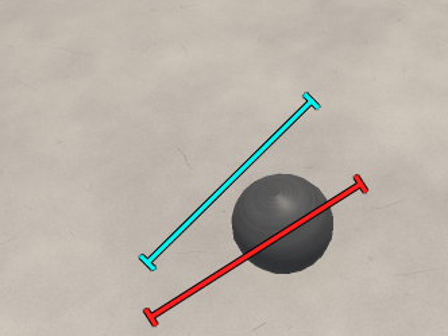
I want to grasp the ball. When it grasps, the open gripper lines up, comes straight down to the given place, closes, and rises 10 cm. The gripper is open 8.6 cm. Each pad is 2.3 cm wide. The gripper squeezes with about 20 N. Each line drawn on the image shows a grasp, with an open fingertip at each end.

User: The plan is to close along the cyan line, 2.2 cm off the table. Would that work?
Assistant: No
